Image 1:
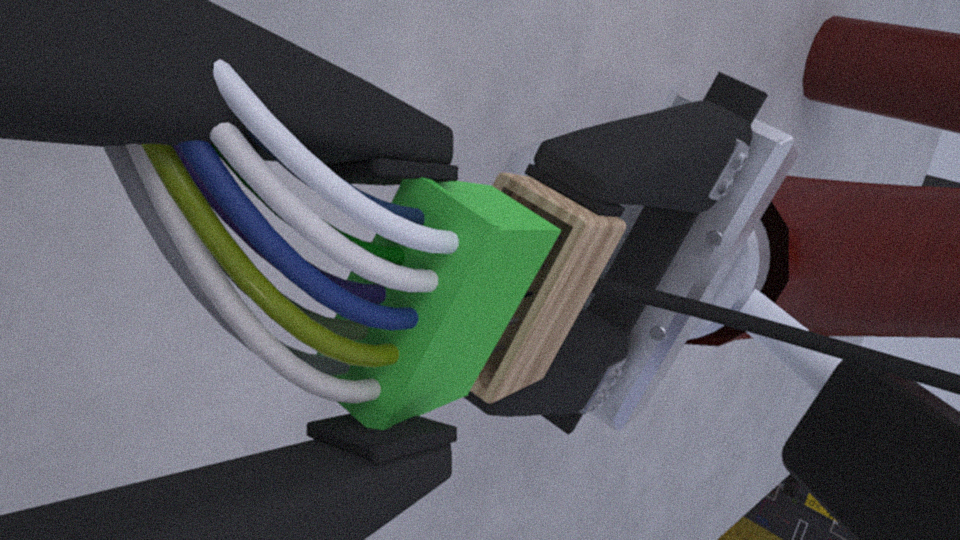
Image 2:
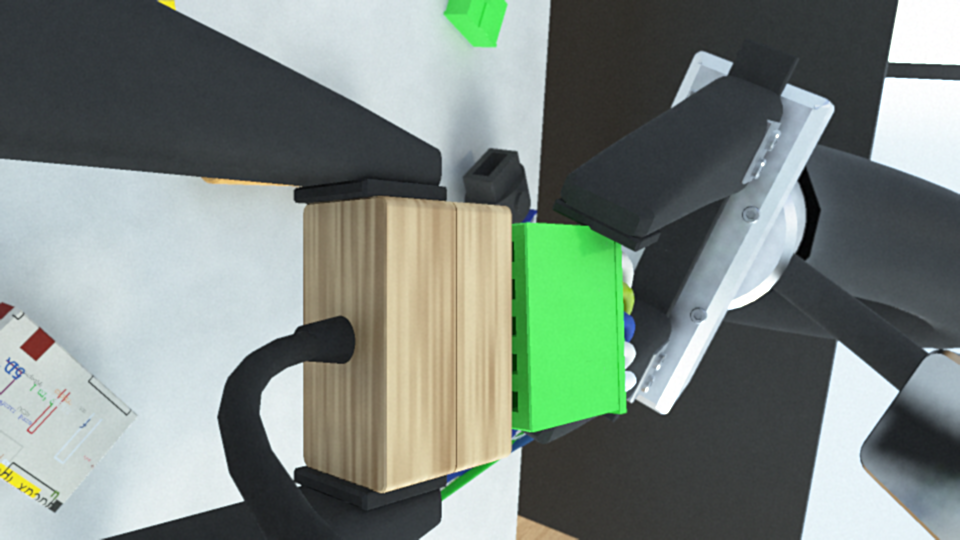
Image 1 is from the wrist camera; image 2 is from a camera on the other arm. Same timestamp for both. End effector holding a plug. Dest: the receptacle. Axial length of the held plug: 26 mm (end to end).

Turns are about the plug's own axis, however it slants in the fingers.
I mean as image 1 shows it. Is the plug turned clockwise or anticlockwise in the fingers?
clockwise
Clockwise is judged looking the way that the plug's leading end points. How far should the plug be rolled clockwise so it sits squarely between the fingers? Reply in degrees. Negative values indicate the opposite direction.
-31
